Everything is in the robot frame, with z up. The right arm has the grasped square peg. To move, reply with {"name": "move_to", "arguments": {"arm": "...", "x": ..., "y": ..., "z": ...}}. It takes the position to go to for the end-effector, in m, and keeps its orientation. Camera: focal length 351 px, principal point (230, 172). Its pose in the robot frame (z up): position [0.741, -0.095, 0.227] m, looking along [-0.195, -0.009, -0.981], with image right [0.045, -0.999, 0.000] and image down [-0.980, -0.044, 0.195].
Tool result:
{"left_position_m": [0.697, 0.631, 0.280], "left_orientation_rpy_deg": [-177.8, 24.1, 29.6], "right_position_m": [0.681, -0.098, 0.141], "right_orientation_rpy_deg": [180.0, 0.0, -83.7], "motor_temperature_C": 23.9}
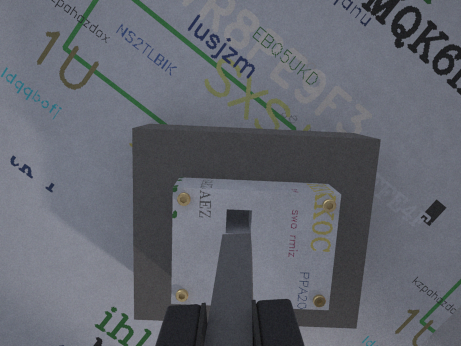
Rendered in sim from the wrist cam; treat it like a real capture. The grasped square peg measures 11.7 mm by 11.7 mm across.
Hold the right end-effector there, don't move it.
{"name": "move_to", "arguments": {"arm": "right", "x": 0.681, "y": -0.098, "z": 0.141}}

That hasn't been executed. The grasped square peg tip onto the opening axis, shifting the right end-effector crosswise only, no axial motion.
{"name": "move_to", "arguments": {"arm": "right", "x": 0.682, "y": -0.099, "z": 0.141}}
